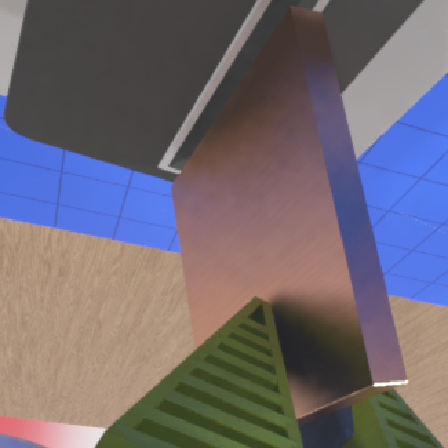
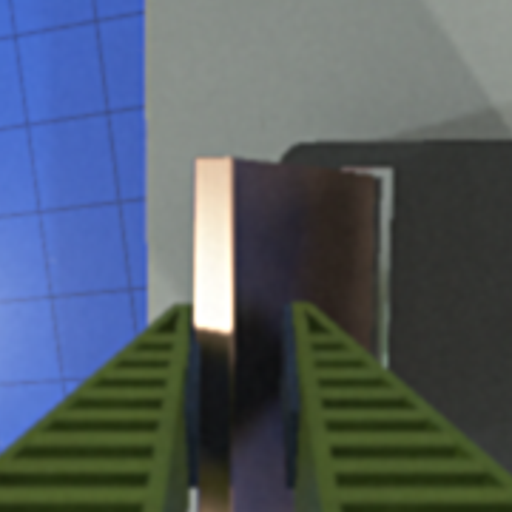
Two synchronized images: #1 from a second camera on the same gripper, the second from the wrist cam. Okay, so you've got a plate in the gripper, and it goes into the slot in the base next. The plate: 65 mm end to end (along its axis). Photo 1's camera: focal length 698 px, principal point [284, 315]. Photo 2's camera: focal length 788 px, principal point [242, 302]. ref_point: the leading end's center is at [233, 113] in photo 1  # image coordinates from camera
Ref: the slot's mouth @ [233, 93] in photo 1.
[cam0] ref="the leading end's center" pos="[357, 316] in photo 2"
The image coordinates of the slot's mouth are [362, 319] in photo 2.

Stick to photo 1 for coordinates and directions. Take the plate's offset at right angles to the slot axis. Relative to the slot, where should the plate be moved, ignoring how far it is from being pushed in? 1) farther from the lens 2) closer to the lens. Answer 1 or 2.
2
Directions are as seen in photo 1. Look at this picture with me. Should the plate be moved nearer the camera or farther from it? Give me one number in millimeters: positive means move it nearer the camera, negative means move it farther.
+1.3 mm
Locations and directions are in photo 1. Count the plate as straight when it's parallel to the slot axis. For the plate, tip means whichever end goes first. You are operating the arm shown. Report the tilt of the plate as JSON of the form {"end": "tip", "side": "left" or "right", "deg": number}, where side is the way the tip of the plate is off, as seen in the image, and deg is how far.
{"end": "tip", "side": "left", "deg": 13}
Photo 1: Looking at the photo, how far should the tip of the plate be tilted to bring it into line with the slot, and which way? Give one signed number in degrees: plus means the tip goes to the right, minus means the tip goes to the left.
13°
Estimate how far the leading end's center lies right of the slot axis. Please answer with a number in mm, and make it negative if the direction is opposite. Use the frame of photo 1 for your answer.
0.3
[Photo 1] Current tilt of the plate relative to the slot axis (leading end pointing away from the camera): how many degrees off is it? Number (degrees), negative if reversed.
-5
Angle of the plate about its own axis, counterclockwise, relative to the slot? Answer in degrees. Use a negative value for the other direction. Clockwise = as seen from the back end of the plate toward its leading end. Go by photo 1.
0
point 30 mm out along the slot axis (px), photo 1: [222, 219]
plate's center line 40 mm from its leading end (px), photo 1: [266, 295]
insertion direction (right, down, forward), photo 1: [0.04, -0.92, 0.39]
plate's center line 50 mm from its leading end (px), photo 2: [258, 353]
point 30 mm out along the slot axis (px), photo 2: [349, 341]
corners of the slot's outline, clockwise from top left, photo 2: [349, 177], [382, 177], [375, 456], [343, 453]
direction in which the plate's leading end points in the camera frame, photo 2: [0.46, -0.11, 0.88]
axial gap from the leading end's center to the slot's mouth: 4.1 mm
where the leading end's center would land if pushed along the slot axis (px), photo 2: [359, 314]
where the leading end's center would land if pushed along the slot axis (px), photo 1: [234, 97]
